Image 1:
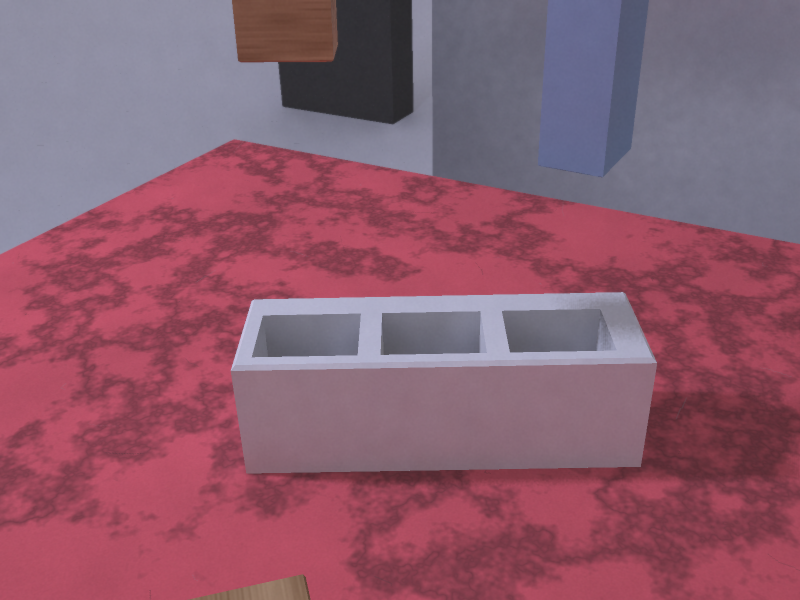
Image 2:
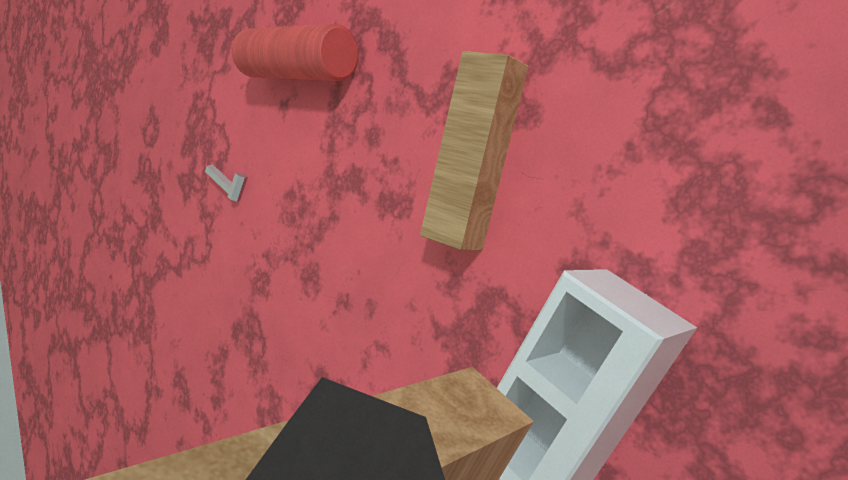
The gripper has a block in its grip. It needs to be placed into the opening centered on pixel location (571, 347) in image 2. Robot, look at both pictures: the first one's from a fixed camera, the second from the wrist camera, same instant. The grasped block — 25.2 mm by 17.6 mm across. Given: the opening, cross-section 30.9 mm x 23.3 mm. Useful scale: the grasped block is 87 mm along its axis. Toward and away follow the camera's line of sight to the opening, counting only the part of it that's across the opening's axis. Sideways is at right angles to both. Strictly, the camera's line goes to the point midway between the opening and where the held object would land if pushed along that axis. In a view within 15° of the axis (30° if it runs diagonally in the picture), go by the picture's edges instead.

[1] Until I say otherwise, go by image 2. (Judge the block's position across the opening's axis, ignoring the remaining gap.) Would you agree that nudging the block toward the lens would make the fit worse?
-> Yes
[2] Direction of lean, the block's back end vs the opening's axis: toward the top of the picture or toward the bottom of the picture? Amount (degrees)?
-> Down, 1°
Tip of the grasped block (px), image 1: [289, 54]
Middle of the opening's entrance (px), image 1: [308, 334]
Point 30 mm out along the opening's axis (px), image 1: [300, 245]
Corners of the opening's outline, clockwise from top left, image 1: [262, 315], [360, 313], [357, 355], [251, 357]
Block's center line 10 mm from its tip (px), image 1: [287, 16]
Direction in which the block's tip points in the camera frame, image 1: [0.01, 0.87, 0.49]
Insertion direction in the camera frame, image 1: [0.02, 0.86, 0.51]
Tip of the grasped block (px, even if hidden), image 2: [477, 436]
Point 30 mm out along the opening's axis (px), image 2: [528, 358]
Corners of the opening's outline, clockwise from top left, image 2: [566, 291], [623, 331], [576, 404], [525, 361]
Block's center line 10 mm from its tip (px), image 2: [450, 449]
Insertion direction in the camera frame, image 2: [0.64, 0.03, 0.77]
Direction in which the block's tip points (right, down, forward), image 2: [0.63, 0.01, 0.77]
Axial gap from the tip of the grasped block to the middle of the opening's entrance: 79.5 mm
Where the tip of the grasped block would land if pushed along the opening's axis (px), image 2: [615, 379]
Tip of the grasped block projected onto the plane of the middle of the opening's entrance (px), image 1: [311, 304]
